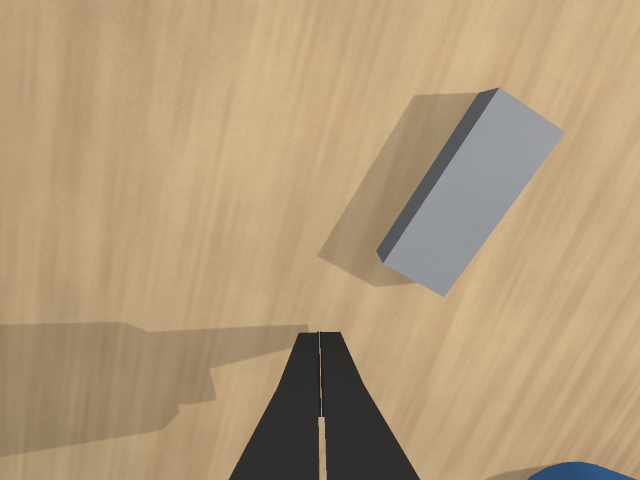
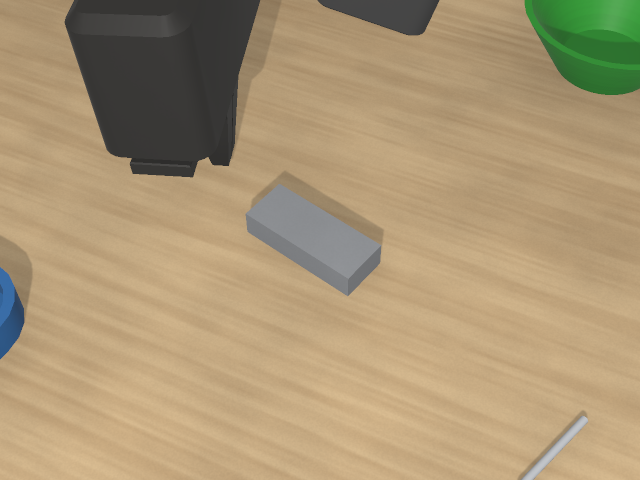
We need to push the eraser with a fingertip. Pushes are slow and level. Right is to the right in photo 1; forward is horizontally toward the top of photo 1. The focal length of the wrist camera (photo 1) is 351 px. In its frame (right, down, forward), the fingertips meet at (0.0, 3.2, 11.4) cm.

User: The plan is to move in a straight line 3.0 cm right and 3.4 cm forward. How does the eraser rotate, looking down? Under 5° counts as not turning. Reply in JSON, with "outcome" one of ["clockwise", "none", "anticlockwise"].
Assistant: {"outcome": "none"}

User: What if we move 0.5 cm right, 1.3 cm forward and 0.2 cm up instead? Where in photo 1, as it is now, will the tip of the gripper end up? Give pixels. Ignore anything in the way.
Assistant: (337, 308)

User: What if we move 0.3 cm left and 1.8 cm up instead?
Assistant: (311, 376)

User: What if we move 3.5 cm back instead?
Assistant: (319, 427)

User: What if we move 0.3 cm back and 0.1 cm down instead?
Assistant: (319, 346)

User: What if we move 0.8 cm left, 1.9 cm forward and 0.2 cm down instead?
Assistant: (292, 283)
